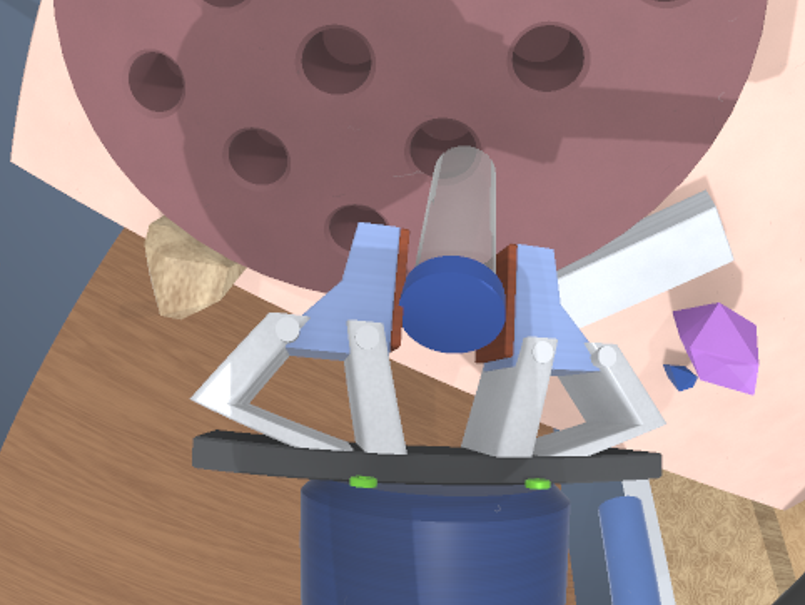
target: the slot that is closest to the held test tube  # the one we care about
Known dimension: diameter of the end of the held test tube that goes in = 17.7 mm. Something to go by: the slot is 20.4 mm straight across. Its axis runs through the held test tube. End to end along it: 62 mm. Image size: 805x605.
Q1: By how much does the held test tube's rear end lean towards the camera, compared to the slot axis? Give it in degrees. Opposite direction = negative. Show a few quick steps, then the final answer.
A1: Tip at (465, 172)
50 mm back along its center line: (454, 277)
If it were straight, that would be at (464, 291)
The difference has a component of 12.9 px closer to the camera
At about 3.41 px/mm, that's 12.9 / 3.41 = 3.8 mm
Its rear end leans asin(3.8 / 50) = 4° that way, so its tip points farther from the camera
So: 4
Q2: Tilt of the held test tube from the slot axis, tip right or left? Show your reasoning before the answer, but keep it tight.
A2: Tip at (465, 172)
50 mm back along its center line: (454, 277)
If it were straight, that would be at (464, 291)
The difference has a component of 10.4 px left
At about 4.61 px/mm, that's 10.4 / 4.61 = 2.3 mm
Its rear end leans asin(2.3 / 50) = 3° that way, so its tip points right
So: Right
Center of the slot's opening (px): (443, 152)
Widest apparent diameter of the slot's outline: 67 px
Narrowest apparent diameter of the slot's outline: 58 px
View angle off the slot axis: 29 degrees
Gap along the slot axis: 9.7 mm
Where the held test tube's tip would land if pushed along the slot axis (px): (465, 156)
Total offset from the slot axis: 6.8 mm
